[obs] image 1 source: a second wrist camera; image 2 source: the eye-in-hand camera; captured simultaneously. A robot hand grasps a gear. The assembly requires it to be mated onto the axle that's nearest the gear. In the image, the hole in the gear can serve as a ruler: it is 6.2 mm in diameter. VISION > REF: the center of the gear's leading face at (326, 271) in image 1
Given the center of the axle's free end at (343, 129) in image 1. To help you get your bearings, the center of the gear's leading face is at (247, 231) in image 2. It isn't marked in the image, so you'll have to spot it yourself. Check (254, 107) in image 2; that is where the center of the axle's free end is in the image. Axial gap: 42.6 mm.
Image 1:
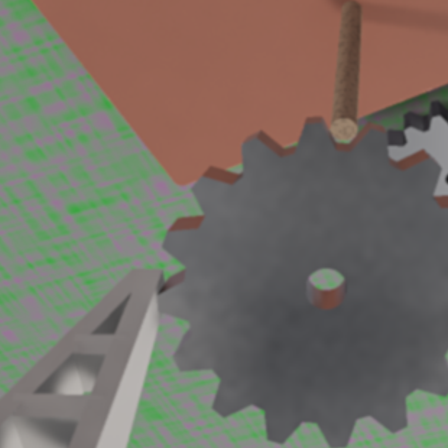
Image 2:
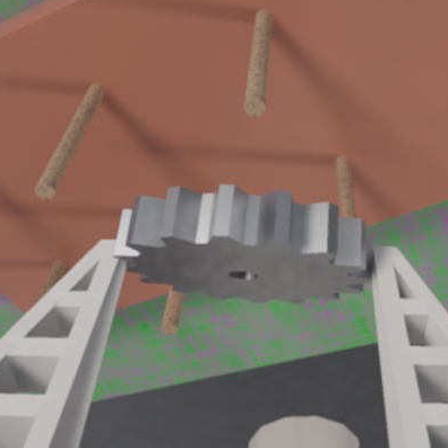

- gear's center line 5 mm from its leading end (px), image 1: (326, 281)
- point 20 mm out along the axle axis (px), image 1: (339, 191)
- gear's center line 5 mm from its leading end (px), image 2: (245, 256)
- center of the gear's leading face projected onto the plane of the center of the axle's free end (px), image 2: (258, 114)
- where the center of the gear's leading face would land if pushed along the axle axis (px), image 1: (338, 120)

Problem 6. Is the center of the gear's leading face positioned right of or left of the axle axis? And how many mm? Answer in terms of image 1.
left, 1.2 mm

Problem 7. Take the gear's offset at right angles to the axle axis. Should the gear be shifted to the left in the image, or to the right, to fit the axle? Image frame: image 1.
It should be shifted to the right.

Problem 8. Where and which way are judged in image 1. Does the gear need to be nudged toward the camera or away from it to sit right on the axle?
Away from it

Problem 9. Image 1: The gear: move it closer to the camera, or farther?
Farther

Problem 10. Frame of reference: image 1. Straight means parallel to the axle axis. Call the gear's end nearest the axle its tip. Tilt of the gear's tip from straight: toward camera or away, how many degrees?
Away, 28°

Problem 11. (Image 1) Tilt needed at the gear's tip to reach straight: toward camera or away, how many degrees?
Toward, 28°

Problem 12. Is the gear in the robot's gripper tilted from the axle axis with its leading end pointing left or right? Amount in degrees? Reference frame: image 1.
left, 1°

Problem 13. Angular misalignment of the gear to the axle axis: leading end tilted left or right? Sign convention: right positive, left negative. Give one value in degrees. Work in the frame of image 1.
-1

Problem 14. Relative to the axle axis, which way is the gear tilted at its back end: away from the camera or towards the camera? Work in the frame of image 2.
away
